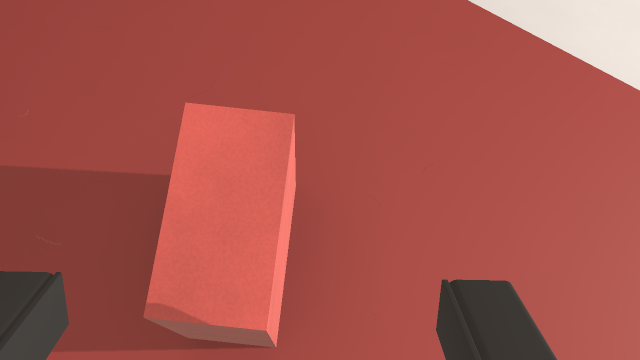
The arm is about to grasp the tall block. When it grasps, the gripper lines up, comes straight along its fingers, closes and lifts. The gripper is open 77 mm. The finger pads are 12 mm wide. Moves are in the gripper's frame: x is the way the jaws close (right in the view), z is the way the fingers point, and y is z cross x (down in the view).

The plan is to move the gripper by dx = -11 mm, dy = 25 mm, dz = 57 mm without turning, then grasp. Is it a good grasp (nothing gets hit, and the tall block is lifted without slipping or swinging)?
Yes.
